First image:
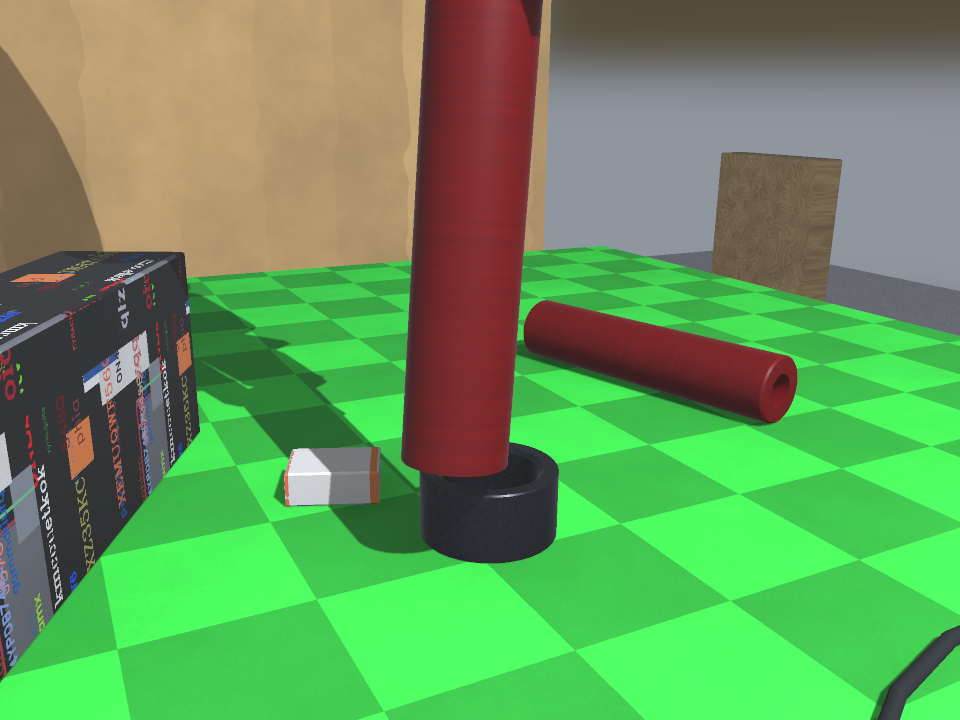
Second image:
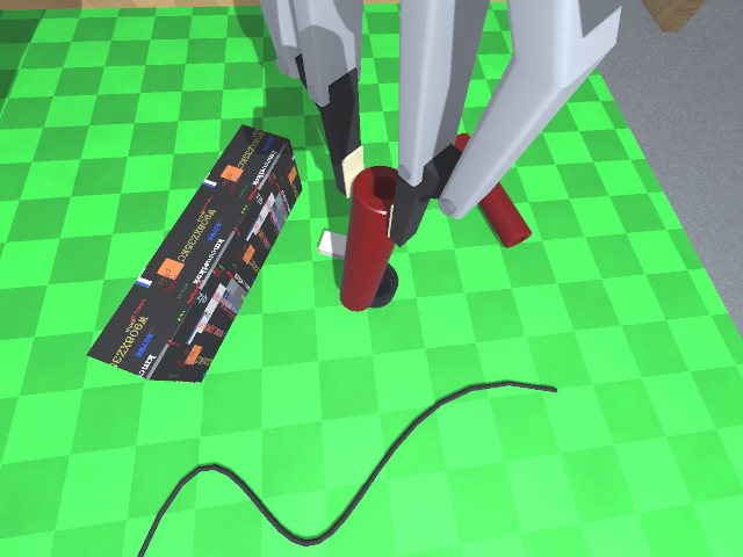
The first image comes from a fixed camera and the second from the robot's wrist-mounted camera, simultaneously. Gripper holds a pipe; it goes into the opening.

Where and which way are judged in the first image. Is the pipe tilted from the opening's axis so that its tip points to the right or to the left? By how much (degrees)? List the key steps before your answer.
Tip at (454, 460)
50 mm back along its center line: (467, 252)
If it were straight, that would be at (454, 254)
The difference has a component of 12.8 px to the right
At about 4.38 px/mm, that's 12.8 / 4.38 = 2.9 mm
Its top leans asin(2.9 / 50) = 3° that way, so its tip points to the left
Final answer: Left, 3°

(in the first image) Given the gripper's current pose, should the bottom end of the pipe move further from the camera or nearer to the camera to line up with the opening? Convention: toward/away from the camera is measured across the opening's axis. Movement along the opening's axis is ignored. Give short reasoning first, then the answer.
The first image: tip at (454, 460), opening at (489, 465)
The second image: tip at (356, 295), opening at (376, 280)
Let g be the gap along the axis, d the offset away from the first image's camera, and s the offset to the right in the first image
s ≈ -8.9 mm
In the first image it looks 1.3 mm out along the axis: 0.92 g + 0.4 d + 0.01 s = 1.3
In the second image it looks -14.6 mm out along the axis: 0.35 g + 0.92 d - 0.16 s = -14.6
Solving: g = 10.9 mm, d = -21.6 mm
Final answer: Further

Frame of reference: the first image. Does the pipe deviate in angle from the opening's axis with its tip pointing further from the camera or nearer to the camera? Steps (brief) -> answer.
Tip at (454, 460)
50 mm back along its center line: (467, 252)
If it were straight, that would be at (454, 254)
The difference has a component of 4.1 px further from the camera
At about 0.74 px/mm, that's 4.1 / 0.74 = 5.5 mm
Its top leans asin(5.5 / 50) = 6° that way, so its tip points nearer to the camera
Final answer: Nearer

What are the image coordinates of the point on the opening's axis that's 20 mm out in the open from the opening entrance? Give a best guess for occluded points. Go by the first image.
(490, 395)

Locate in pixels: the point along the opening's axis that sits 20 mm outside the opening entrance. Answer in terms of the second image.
(377, 270)

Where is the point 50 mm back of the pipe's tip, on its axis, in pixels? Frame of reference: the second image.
(364, 265)

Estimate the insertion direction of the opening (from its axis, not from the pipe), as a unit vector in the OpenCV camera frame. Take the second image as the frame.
[-0.05, 0.35, 0.94]

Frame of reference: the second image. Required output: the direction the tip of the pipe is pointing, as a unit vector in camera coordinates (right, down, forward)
[-0.14, 0.42, 0.89]

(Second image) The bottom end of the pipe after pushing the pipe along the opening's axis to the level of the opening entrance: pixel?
(356, 299)

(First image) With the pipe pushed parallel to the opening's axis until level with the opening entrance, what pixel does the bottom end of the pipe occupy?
(454, 501)

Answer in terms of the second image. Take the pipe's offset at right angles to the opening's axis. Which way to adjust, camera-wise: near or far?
Far.
